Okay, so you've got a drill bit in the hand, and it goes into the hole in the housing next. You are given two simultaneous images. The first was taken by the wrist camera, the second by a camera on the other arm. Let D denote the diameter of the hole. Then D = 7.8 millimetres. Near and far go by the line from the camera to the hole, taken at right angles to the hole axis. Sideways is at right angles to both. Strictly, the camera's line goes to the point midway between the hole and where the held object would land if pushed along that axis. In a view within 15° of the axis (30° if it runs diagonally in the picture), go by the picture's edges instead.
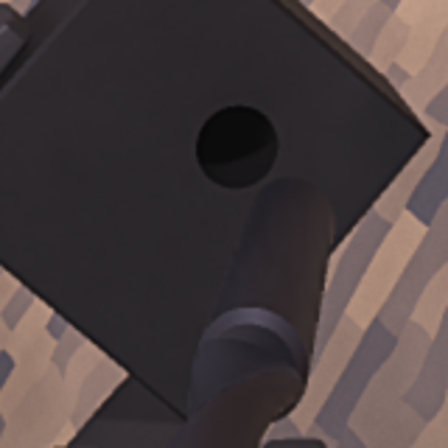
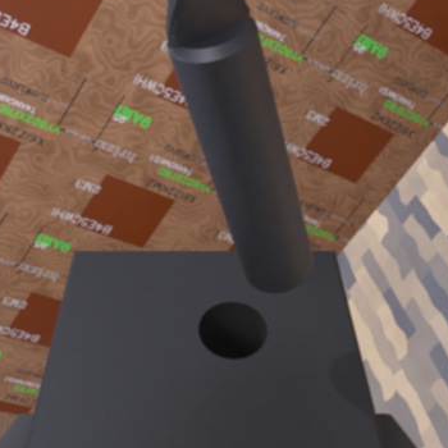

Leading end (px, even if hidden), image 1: [292, 219]
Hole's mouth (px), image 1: [237, 147]
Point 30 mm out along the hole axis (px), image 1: [293, 293]
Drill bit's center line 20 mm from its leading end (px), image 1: [268, 308]
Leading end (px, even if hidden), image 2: [278, 266]
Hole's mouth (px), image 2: [232, 329]
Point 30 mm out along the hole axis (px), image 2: [239, 100]
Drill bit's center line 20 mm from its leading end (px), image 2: [238, 126]
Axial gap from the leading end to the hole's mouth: 9 mm
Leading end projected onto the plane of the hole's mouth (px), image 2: [274, 328]
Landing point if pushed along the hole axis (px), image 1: [274, 178]

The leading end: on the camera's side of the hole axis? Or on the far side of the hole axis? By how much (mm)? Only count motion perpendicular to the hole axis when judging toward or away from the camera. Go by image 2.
1 mm to the far side

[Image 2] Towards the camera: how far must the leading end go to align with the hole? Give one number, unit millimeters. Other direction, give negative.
1

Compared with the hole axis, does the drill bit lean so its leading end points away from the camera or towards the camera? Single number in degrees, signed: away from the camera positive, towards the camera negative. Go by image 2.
8

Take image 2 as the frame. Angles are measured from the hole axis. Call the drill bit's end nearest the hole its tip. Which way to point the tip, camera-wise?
Toward the camera.

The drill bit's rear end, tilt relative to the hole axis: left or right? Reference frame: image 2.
Left

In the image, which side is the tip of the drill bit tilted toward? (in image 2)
Right

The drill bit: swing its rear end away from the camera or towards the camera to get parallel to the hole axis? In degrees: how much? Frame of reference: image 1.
10° away

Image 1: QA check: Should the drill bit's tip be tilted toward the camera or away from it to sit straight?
The tip should be tilted 10° toward the camera.
